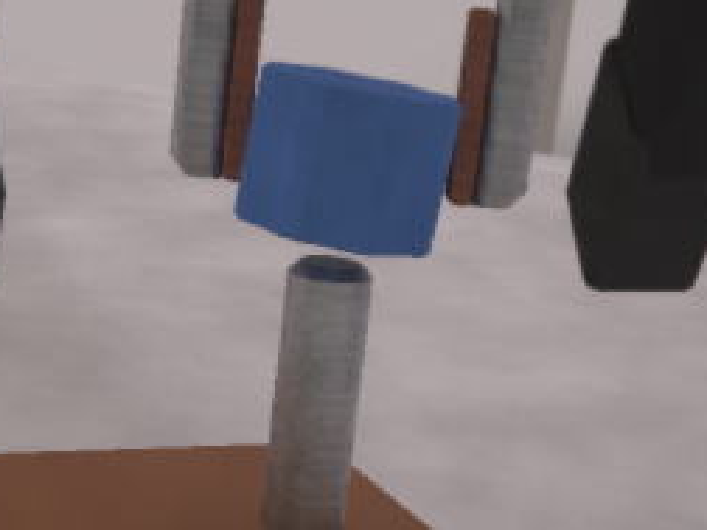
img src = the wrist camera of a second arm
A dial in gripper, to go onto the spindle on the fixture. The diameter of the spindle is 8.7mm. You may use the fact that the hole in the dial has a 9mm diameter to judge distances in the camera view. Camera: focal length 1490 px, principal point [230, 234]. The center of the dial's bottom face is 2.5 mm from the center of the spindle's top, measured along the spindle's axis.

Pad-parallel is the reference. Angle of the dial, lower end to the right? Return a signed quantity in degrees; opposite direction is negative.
-5
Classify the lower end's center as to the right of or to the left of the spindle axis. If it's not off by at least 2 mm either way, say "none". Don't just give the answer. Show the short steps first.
Lower end at [332, 230], spindle at [331, 262]
Gap along the axis ≈ 2.5 mm
Pushed straight on, it lands at [329, 254]
Its miss has a component of 3.0 px to the left
Scale that way ≈ 9.83 px/mm
Offset = 3.0 / 9.83 = 0.3 mm
Answer: none
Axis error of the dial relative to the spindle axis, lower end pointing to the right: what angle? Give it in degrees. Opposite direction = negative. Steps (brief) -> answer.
Lower end at [332, 230]
10 mm back along its center line: [351, 135]
If it were straight, that would be at [342, 134]
The difference has a component of 9.0 px to the right
At about 9.87 px/mm, that's 9.0 / 9.87 = 0.9 mm
Its upper end leans asin(0.9 / 10) = 5° that way, so its lower end points to the left
Answer: -5
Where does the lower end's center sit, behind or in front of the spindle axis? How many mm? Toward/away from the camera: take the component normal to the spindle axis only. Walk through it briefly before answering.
Lower end at [332, 230], spindle at [331, 262]
Gap along the axis ≈ 2.5 mm
Pushed straight on, it lands at [329, 254]
Its miss has a component of 7.4 px away from the viewer
Scale that way ≈ 1.94 px/mm
Offset = 7.4 / 1.94 = 3.8 mm
Answer: 3.8 mm behind
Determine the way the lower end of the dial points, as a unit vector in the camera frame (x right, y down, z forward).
[-0.19, 0.96, 0.20]
